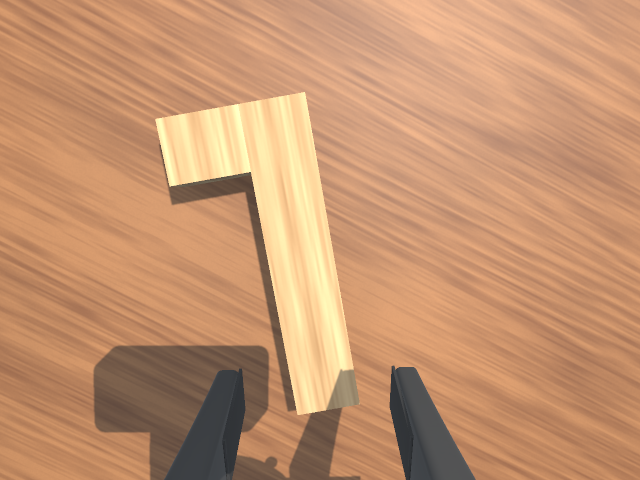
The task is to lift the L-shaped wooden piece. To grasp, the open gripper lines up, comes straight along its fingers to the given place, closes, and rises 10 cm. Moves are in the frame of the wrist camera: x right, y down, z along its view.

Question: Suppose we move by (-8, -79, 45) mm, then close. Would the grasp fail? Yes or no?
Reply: Yes

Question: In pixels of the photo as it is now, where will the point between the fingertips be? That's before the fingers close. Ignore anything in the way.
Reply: (296, 148)
